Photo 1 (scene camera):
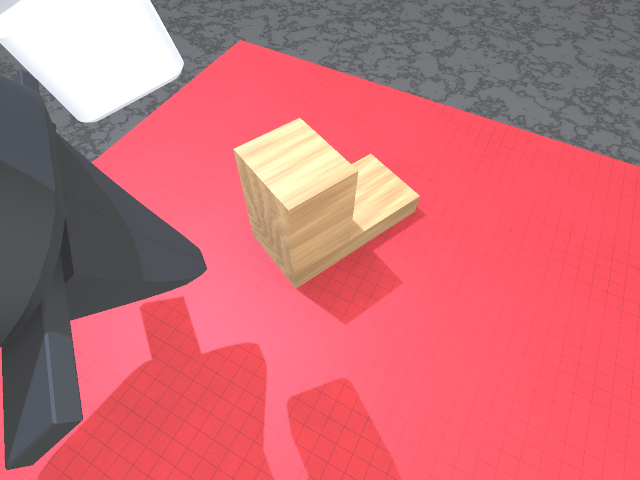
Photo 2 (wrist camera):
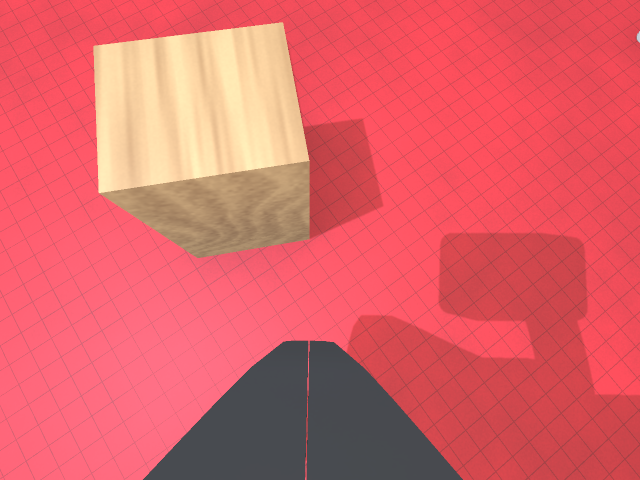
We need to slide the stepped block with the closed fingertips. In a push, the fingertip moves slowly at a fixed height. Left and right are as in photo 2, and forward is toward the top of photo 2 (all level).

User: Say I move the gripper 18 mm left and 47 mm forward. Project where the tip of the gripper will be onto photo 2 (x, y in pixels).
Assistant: (243, 164)

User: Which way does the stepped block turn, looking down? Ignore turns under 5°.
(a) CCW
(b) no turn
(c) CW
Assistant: b

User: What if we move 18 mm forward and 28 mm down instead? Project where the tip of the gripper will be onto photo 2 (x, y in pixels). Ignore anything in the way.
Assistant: (309, 283)

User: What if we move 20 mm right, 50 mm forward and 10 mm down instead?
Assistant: (376, 170)

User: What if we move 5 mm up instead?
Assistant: (308, 347)

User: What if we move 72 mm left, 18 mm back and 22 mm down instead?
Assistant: (48, 410)

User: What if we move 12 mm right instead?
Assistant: (358, 346)

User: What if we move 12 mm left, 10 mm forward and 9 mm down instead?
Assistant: (263, 306)

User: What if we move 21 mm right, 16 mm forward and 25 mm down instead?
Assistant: (375, 289)
